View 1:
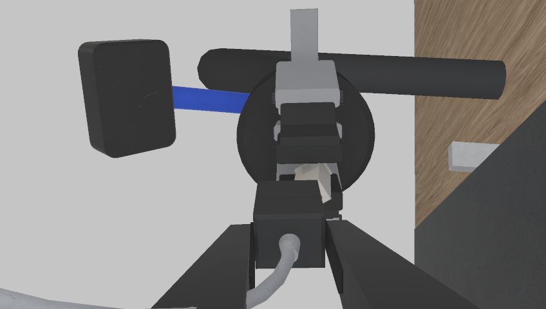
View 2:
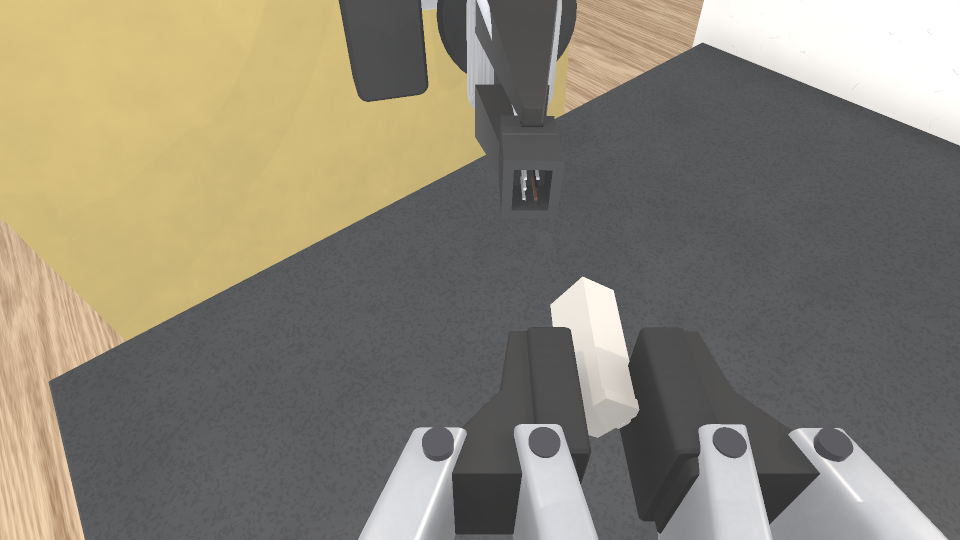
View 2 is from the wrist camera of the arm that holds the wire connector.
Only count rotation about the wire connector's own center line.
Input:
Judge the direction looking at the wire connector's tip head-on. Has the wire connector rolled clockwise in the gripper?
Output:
No
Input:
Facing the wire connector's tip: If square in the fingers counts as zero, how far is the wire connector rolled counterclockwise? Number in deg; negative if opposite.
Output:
31
